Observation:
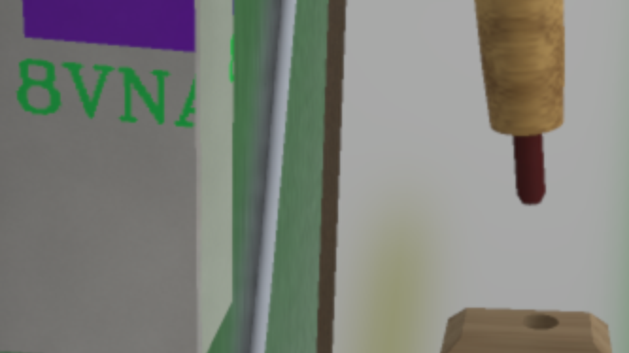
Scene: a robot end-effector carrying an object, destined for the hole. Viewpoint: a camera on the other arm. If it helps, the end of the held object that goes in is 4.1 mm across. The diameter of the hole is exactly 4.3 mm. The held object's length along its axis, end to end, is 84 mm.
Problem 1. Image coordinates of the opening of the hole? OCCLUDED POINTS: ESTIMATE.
(539, 321)
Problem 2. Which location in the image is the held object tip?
(531, 201)
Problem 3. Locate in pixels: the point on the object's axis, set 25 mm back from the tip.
(520, 25)
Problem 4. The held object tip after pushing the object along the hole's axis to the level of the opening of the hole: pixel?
(530, 246)
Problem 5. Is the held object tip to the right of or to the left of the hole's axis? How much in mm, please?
Left, 1 mm
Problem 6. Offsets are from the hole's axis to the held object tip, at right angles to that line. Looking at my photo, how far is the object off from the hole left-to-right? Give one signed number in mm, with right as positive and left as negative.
-1 mm
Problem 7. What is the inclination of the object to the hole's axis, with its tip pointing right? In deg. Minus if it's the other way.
+5
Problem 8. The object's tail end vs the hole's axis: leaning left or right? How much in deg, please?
Left, 5 deg
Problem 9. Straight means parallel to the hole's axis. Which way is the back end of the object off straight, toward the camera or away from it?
Toward the camera, by 8°.
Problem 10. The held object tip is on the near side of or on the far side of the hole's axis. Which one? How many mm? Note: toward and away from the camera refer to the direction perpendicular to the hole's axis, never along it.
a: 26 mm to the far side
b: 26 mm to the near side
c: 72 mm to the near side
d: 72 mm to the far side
a
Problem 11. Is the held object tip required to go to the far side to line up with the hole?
No
